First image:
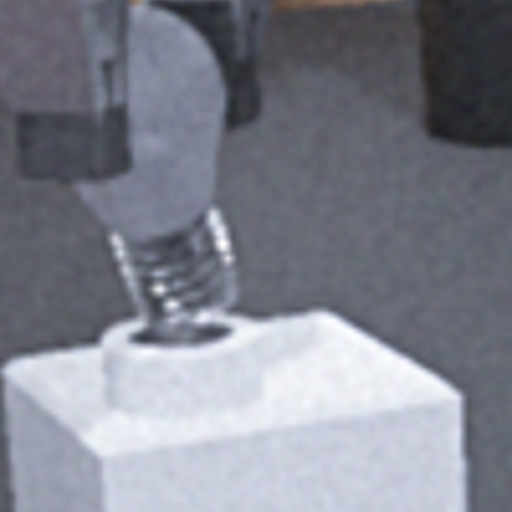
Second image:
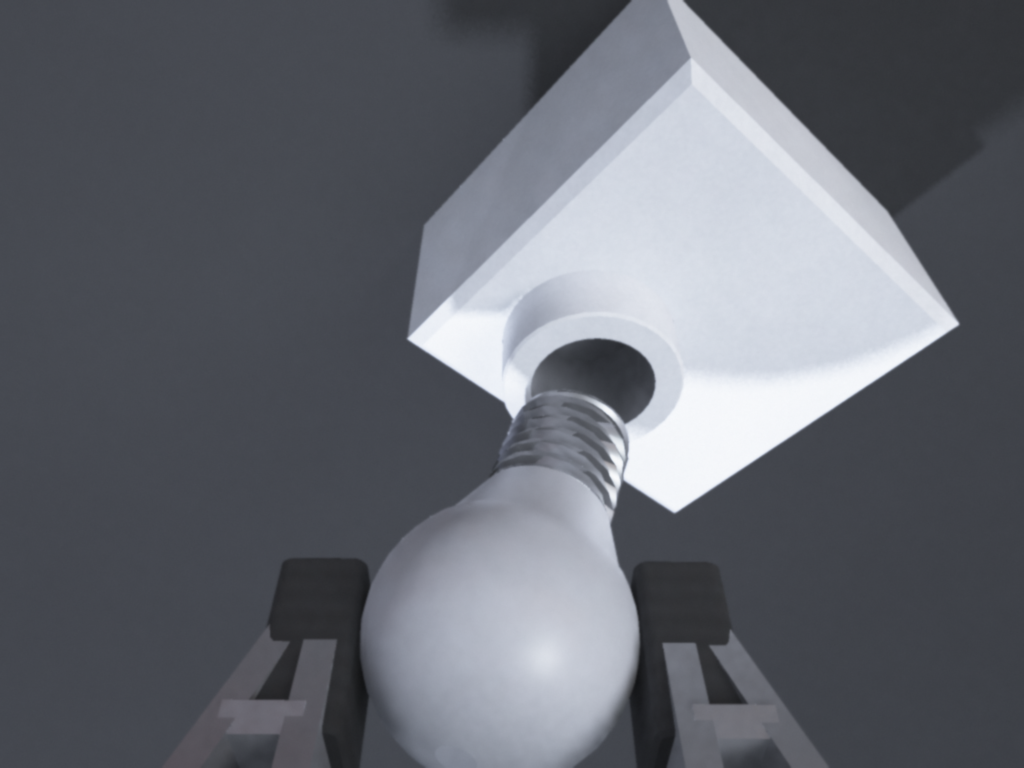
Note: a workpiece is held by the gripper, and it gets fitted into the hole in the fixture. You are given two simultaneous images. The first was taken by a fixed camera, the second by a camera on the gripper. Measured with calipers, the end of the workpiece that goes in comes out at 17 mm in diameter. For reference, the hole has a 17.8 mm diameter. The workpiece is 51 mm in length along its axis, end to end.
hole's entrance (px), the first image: (180, 334)
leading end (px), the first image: (189, 306)
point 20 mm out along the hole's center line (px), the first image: (172, 213)
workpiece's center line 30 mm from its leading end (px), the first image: (137, 137)
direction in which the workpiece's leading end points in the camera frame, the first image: [0.27, 0.82, 0.51]
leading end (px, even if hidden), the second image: (572, 435)
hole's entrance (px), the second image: (593, 387)
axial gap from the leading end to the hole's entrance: 5.8 mm
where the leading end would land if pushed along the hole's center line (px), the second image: (570, 407)
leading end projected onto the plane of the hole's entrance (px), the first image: (192, 341)
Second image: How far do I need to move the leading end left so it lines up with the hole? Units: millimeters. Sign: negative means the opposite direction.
-3.5
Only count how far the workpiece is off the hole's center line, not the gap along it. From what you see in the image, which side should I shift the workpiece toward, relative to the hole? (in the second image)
The right
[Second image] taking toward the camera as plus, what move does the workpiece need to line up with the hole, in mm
+3.5 mm
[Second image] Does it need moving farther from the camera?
No.
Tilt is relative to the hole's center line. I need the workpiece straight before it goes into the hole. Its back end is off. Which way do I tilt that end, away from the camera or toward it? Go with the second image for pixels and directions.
Away from the camera.
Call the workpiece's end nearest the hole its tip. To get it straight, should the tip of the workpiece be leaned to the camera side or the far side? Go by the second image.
Lean it 6.8° to the camera side.
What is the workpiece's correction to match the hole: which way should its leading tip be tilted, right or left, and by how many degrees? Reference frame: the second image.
Left, 15.1 degrees
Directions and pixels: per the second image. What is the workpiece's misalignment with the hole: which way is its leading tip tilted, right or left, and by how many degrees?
Right, 15.1 degrees
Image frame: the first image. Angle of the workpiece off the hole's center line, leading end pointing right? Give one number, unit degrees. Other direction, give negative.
+12.1
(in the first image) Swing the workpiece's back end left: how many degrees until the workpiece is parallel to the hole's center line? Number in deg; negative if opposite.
-12.1
